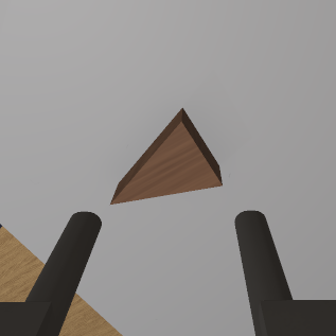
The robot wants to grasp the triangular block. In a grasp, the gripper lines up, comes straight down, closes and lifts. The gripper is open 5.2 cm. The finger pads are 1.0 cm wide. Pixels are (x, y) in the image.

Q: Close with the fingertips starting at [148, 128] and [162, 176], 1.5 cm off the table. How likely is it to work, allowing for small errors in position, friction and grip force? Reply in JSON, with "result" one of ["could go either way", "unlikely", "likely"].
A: {"result": "unlikely"}
